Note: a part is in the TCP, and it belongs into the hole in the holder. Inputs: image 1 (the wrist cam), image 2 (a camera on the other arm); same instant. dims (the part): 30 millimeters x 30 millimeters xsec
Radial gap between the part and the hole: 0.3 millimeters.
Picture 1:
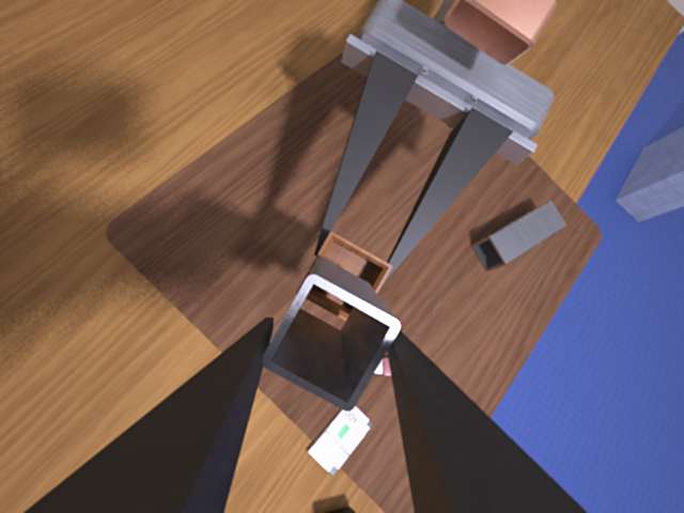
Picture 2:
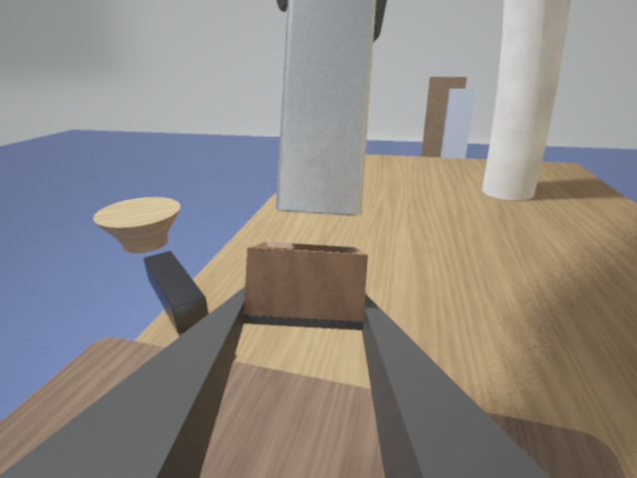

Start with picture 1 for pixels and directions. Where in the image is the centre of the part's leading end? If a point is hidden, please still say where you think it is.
(330, 296)

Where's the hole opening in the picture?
(344, 279)

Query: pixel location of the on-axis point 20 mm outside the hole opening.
(345, 284)

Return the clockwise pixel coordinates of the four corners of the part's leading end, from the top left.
(319, 255), (372, 284), (342, 336), (289, 307)

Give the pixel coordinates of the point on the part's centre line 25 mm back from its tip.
(330, 304)

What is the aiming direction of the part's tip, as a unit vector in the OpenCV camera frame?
[-0.03, -0.05, 1.00]

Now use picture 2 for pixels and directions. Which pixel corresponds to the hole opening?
(308, 247)

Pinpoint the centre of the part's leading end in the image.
(317, 213)

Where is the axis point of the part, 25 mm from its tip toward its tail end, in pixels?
(321, 146)

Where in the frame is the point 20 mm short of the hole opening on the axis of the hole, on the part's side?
(311, 191)

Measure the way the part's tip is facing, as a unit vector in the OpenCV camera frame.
[-0.06, 1.00, 0.04]

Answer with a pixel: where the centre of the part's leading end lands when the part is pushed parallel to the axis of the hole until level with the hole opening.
(315, 245)

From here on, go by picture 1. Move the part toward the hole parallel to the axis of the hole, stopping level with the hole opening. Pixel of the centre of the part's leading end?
(330, 292)

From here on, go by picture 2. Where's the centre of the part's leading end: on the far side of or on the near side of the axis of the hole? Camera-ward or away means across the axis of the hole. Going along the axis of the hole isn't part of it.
Far side

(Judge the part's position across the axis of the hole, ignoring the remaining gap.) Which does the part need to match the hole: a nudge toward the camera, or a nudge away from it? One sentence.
It needs a nudge toward the camera.

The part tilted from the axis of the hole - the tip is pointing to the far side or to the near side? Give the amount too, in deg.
0 degrees

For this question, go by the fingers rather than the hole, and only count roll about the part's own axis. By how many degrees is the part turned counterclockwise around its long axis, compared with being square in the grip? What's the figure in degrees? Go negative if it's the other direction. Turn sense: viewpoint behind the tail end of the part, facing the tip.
-27

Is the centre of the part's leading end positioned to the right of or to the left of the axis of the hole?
Right

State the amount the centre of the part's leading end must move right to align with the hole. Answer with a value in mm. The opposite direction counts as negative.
-2.7

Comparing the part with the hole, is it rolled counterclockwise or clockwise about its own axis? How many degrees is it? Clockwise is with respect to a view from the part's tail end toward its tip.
0 degrees

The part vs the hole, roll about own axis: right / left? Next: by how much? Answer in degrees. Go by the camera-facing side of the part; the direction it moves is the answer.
0 degrees
